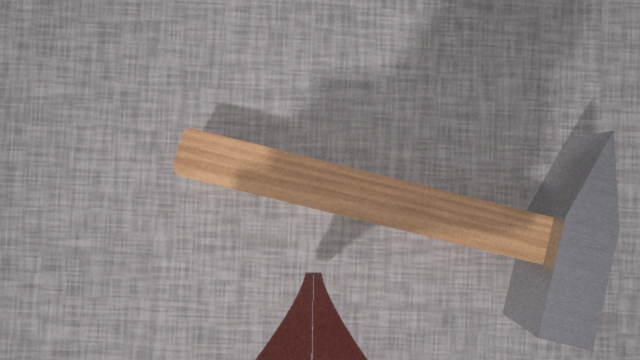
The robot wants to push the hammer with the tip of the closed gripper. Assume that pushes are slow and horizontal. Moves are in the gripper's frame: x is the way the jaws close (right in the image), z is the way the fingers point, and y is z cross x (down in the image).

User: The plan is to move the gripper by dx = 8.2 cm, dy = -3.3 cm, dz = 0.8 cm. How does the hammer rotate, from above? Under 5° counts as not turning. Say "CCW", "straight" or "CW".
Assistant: CW
